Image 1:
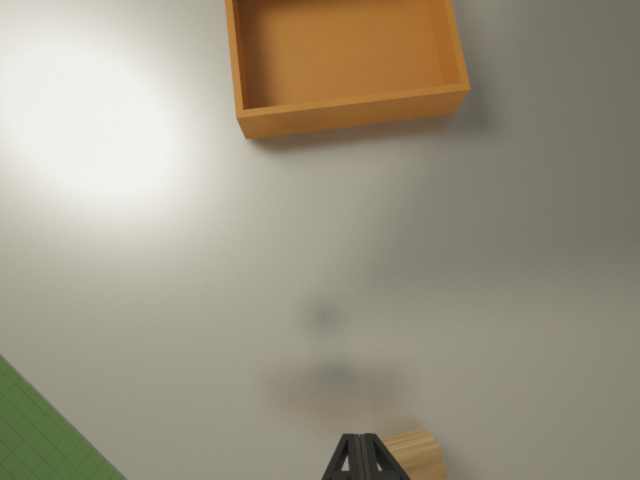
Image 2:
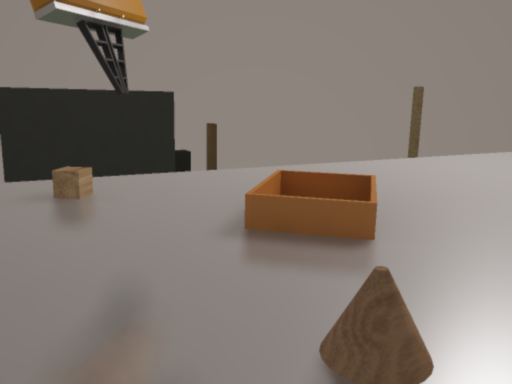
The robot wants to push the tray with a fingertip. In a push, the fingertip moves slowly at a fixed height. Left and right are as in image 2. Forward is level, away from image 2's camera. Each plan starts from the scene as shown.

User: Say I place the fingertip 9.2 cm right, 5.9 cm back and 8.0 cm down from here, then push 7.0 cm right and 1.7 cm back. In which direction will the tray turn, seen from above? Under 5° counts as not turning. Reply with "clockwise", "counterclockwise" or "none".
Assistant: counterclockwise

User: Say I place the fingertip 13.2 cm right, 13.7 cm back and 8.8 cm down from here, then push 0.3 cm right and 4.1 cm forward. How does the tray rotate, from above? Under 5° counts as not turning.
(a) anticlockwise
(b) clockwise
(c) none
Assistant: b

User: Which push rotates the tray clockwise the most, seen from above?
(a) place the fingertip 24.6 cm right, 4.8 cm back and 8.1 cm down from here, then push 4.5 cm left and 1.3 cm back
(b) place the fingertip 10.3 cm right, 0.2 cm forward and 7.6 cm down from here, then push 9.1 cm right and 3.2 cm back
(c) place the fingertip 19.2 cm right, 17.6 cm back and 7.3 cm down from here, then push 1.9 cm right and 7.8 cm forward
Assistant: (b)

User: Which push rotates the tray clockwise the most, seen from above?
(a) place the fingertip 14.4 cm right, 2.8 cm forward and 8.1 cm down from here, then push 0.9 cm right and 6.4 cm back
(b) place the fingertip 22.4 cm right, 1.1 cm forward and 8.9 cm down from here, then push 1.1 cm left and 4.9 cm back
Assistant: (b)

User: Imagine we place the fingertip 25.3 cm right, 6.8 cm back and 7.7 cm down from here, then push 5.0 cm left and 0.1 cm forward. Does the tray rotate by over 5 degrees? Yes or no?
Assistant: No

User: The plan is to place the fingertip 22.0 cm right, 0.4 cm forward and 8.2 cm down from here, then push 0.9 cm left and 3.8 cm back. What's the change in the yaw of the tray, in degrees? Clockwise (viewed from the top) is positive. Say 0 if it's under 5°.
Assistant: 7

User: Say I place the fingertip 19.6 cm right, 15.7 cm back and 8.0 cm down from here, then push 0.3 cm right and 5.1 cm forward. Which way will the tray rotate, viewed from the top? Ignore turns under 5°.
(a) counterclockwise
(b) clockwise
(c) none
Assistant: a

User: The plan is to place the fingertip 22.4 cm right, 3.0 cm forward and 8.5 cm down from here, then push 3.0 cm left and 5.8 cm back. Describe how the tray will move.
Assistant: It slides along with almost no turn.

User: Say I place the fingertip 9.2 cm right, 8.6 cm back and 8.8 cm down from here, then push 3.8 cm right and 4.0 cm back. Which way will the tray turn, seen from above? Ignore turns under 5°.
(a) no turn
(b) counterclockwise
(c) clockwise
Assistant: b

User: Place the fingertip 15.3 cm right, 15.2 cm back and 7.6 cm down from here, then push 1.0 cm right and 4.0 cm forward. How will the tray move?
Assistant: It slides along with almost no turn.

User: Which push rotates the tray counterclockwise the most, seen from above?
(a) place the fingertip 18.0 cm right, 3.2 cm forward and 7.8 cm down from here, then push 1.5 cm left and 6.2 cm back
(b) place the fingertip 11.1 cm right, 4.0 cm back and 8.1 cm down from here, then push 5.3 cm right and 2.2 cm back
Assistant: (a)

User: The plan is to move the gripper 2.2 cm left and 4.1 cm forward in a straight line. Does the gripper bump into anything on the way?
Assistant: No
